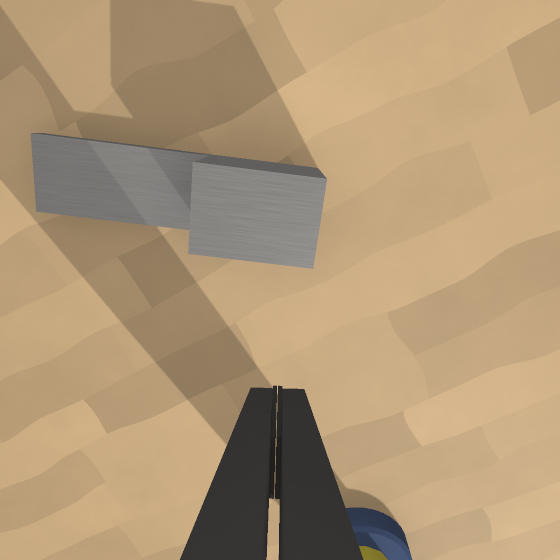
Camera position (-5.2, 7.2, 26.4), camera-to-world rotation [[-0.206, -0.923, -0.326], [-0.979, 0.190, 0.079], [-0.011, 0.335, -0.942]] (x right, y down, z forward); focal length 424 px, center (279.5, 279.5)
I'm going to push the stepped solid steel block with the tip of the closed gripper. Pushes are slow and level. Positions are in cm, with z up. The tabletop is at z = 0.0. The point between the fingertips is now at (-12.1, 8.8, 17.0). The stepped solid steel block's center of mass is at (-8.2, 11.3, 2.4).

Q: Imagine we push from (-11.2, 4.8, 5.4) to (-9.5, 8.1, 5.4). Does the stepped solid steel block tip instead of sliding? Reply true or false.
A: false
